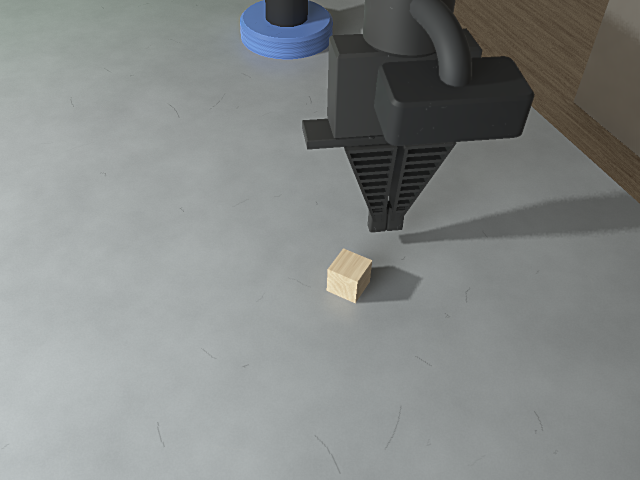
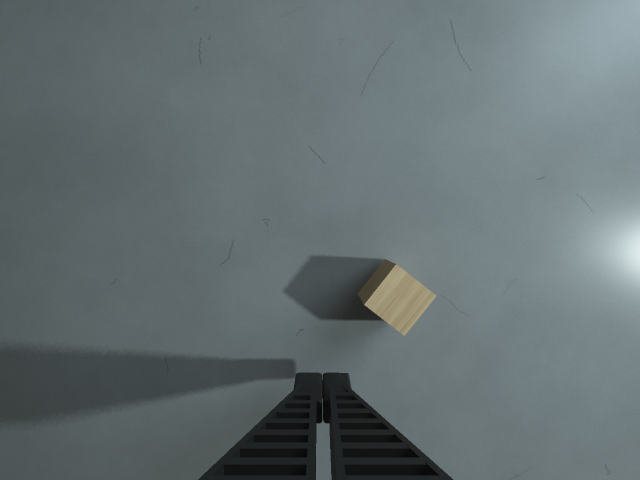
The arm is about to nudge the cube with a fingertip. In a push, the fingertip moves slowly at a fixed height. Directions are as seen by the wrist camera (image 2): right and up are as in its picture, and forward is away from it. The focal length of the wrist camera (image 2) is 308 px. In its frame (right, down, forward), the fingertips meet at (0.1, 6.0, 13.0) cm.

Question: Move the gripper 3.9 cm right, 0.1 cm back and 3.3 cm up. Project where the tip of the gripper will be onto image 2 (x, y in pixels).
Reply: (414, 305)

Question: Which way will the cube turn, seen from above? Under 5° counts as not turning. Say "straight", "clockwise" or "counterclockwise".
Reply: counterclockwise
